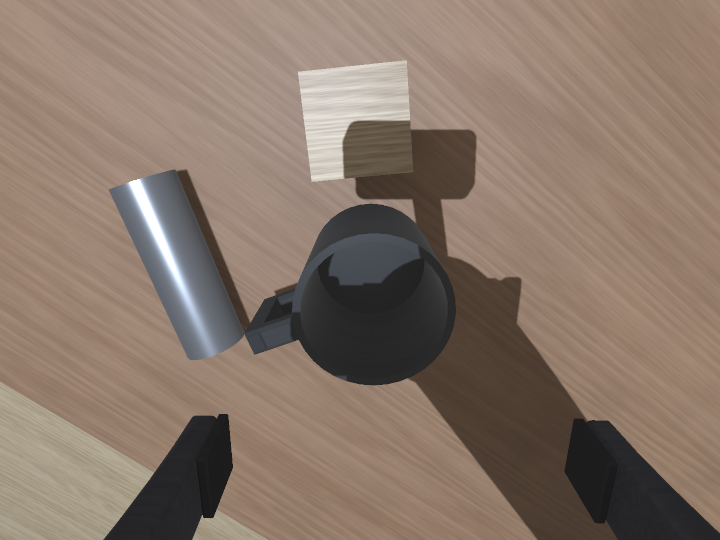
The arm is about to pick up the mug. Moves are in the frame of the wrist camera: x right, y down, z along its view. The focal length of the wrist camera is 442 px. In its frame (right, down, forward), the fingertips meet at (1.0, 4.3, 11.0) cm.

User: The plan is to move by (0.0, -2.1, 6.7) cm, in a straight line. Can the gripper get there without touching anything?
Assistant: Yes

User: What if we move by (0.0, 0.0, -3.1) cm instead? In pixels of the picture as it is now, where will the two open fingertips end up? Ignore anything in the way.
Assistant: (181, 506) and (649, 512)

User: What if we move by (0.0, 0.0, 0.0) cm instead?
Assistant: (231, 439) and (568, 443)

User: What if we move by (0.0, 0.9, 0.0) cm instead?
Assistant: (231, 477) and (568, 481)

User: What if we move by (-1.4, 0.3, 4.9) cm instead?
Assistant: (232, 396) and (464, 399)
